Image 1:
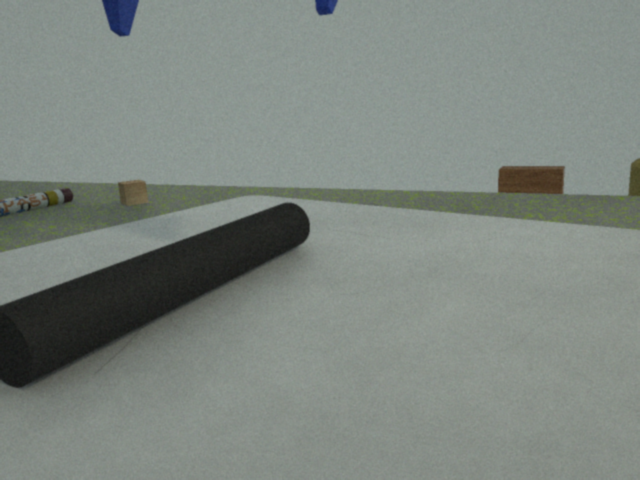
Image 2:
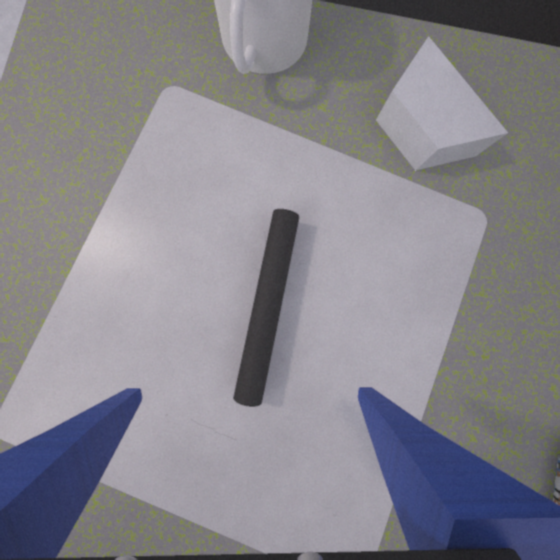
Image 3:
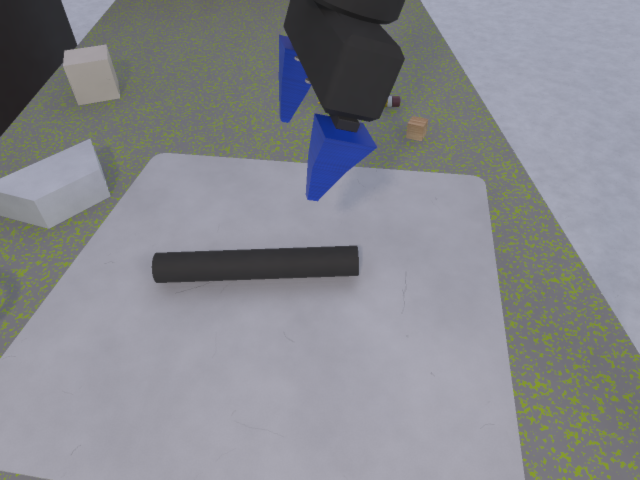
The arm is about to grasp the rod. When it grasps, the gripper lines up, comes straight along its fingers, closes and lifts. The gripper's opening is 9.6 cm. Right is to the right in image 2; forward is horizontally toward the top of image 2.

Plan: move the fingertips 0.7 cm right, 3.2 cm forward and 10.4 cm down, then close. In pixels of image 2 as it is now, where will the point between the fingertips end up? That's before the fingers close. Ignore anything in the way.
(271, 311)

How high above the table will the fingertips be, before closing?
1.2 cm

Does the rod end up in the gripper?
Yes

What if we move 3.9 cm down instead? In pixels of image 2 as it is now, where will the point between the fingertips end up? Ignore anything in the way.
(257, 367)

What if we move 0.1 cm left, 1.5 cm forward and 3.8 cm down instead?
(255, 343)

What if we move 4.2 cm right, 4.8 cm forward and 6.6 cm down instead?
(317, 291)

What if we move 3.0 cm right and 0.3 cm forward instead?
(317, 385)
